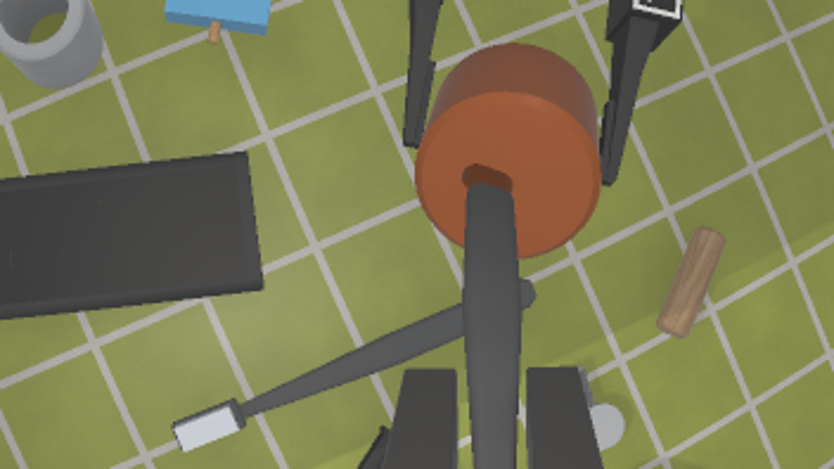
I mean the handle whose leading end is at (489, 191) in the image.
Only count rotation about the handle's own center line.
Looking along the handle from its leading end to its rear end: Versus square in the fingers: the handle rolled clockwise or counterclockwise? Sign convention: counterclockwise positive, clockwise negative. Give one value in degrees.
17.7
